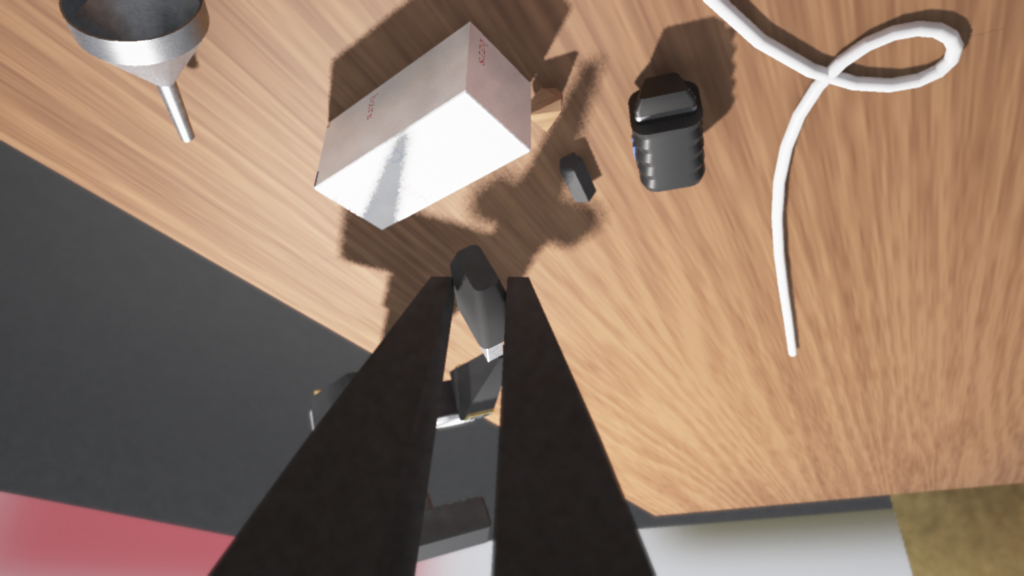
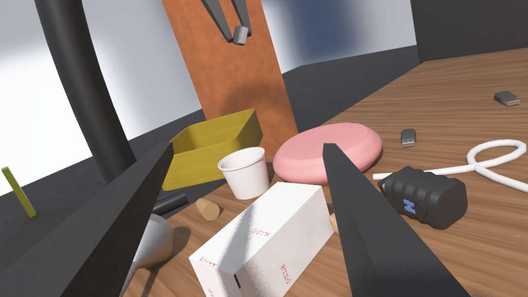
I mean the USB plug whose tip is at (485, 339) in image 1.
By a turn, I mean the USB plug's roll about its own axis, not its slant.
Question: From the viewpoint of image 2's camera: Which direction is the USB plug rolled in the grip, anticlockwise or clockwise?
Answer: Clockwise
